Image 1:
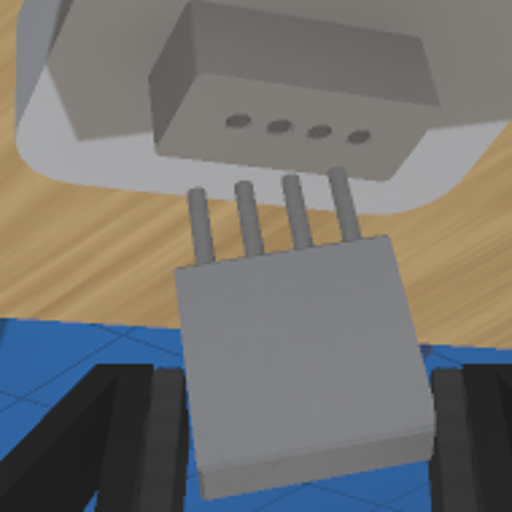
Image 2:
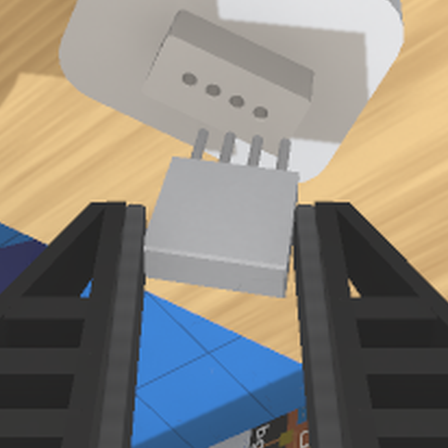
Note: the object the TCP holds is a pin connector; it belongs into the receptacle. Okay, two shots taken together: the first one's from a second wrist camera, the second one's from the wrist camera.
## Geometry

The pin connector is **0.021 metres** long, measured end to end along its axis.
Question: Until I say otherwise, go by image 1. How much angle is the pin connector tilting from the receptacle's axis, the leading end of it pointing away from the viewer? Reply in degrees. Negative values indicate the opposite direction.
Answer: 2

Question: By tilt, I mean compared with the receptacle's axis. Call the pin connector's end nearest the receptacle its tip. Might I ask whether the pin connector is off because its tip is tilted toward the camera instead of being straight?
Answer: No

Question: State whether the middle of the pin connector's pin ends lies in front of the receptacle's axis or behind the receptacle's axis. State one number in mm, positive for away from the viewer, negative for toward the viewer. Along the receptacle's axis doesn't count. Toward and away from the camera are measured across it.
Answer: -2.3

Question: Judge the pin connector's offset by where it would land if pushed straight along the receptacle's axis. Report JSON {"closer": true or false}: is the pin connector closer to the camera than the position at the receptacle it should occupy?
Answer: {"closer": true}

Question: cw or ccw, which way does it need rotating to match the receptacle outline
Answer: cw

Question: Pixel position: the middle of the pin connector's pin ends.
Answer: [266, 182]

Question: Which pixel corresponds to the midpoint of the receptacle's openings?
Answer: [300, 131]

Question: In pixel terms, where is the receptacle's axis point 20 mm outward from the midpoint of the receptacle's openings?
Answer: [346, 373]

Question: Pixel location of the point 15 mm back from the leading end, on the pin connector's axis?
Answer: [302, 370]

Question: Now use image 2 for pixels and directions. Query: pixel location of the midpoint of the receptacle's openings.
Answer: [224, 97]

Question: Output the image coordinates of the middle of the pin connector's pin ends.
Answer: [244, 137]

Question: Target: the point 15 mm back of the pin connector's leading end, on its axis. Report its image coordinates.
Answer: [223, 227]

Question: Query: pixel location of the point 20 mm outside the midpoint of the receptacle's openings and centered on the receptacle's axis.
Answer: [196, 201]

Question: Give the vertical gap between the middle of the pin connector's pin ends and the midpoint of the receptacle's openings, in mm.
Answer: 5.5

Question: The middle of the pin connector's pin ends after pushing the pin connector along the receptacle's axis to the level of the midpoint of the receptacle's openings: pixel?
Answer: [249, 112]

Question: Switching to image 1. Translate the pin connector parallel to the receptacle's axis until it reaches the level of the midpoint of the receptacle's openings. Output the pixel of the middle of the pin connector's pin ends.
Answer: [256, 121]

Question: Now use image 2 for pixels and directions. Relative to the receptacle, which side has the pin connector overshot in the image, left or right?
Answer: Right

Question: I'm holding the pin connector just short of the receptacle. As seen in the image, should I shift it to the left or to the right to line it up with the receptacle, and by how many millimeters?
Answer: To the left, 3.7 mm
